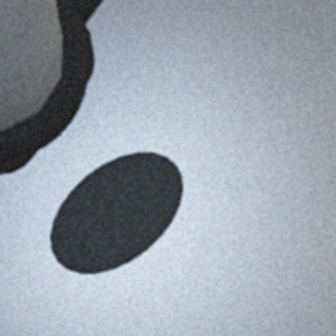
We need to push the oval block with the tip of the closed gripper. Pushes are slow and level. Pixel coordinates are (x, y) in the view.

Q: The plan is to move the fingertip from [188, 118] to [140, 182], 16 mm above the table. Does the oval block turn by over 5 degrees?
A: No.
